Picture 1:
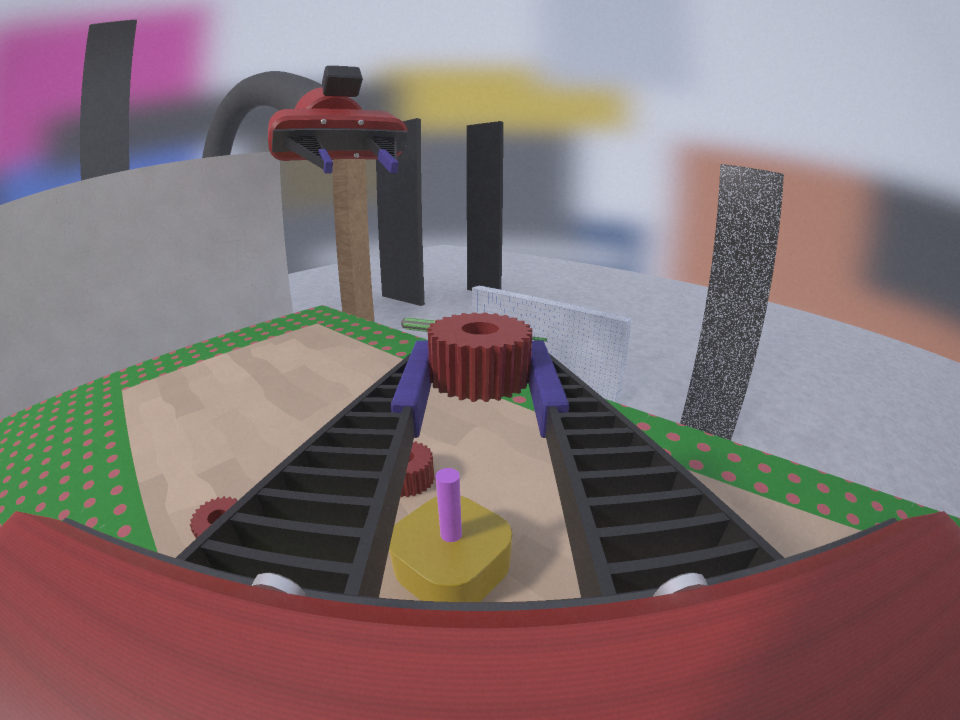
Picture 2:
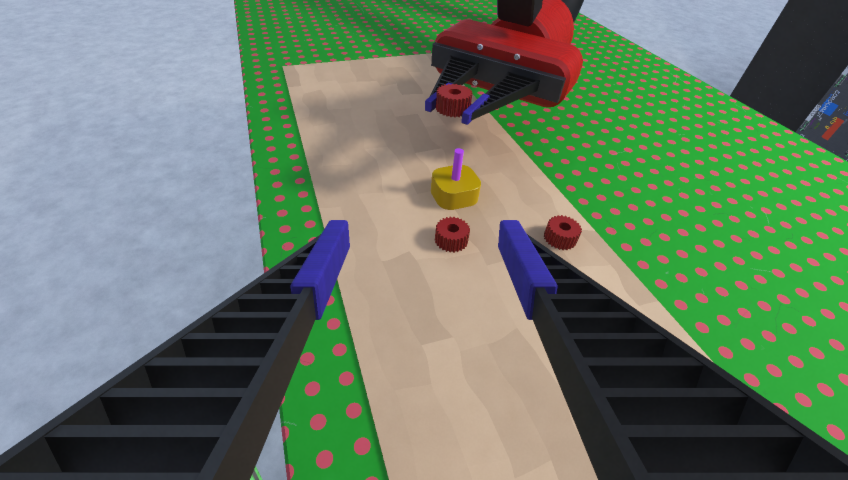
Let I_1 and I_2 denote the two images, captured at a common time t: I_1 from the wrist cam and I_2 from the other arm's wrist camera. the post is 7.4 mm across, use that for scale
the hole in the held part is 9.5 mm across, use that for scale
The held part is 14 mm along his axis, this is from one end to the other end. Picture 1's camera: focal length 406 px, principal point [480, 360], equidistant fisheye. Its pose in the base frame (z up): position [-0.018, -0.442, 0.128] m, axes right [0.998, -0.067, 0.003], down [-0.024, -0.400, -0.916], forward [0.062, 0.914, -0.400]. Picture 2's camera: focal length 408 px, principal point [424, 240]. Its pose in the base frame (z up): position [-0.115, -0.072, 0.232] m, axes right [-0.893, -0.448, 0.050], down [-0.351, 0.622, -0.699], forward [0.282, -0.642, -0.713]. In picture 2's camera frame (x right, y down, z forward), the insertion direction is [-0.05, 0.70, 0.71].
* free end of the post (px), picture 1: [447, 475]
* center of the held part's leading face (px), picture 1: [479, 377]
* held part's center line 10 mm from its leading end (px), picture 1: [479, 342]
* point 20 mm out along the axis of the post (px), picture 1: [444, 421]
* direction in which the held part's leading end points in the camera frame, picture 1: [-0.01, 0.91, 0.41]
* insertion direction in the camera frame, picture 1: [0.00, 0.92, 0.40]
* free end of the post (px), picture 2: [459, 151]
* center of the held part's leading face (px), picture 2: [452, 109]
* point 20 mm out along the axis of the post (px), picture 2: [462, 129]
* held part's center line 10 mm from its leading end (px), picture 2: [454, 96]
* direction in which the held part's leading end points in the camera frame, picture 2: [-0.05, 0.71, 0.70]
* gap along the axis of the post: 34 mm
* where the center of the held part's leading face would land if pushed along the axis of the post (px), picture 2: [448, 147]
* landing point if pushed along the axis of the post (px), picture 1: [479, 475]
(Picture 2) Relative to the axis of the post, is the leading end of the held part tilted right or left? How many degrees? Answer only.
0 degrees
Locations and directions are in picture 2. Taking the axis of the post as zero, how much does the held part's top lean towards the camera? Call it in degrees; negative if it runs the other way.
-1
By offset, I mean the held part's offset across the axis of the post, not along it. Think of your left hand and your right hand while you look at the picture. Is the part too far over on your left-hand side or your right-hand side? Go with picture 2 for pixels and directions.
It's too far over on the left-hand side.
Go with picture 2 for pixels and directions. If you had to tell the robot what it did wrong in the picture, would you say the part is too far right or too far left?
I'd say it's too far left.
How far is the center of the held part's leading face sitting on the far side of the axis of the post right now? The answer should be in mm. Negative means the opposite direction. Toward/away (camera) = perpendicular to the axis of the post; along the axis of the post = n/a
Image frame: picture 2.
4
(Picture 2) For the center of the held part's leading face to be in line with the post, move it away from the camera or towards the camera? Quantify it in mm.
4 mm towards
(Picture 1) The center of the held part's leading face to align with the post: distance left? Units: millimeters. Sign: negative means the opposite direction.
10
